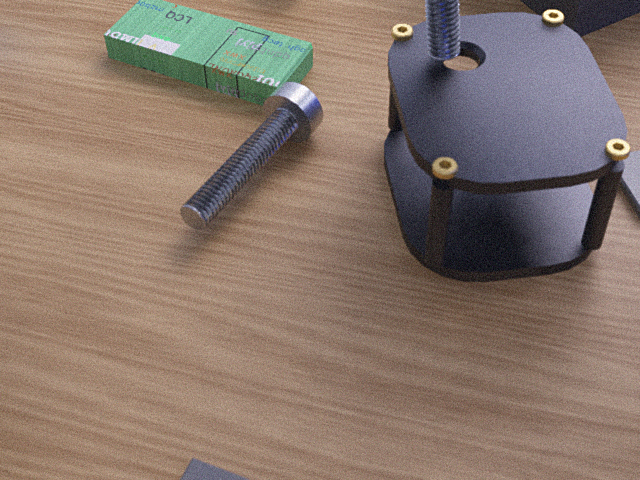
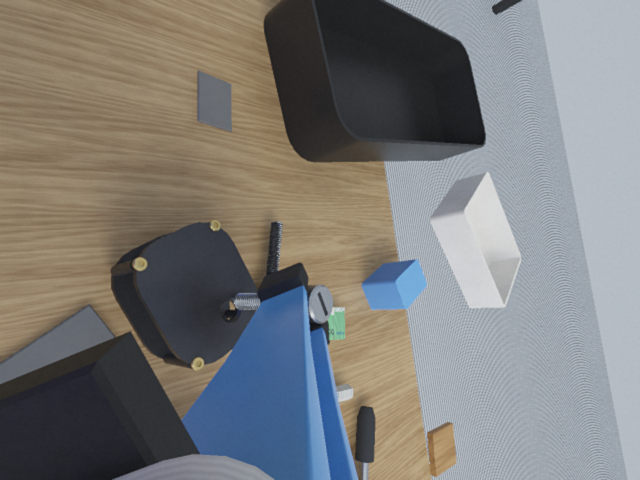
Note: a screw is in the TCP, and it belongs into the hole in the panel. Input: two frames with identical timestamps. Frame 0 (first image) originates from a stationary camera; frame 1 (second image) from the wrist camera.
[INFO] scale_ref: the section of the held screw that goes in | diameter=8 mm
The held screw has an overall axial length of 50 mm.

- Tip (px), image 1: [443, 52]
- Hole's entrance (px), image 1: [461, 55]
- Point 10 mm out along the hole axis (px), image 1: [465, 21]
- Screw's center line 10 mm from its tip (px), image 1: [442, 15]
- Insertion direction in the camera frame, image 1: [0.01, 0.67, 0.74]
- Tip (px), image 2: [240, 301]
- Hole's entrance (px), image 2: [230, 310]
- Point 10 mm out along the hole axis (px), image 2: [242, 309]
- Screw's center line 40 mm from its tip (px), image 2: [304, 303]
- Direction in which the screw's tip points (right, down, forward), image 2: [-0.78, 0.07, 0.62]
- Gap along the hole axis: 3 mm
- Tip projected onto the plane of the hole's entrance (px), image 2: [237, 301]
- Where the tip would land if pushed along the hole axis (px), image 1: [442, 61]
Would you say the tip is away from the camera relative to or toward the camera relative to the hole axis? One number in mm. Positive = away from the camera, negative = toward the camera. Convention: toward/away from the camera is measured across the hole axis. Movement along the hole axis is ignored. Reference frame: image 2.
4
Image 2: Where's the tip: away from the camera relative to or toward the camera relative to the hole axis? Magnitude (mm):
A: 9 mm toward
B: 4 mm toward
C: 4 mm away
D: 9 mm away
C
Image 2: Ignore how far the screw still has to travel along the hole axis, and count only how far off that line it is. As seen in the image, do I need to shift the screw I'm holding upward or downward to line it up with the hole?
downward
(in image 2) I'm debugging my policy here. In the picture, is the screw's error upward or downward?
Upward
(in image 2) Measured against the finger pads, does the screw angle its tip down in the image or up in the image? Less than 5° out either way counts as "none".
Up
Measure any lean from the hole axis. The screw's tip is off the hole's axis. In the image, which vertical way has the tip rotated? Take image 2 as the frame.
Up
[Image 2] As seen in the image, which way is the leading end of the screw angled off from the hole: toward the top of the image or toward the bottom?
top
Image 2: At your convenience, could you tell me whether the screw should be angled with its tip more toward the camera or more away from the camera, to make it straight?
Away
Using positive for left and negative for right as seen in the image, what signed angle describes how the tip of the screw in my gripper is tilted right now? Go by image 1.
-6°
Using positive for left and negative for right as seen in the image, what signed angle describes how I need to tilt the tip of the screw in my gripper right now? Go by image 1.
6°
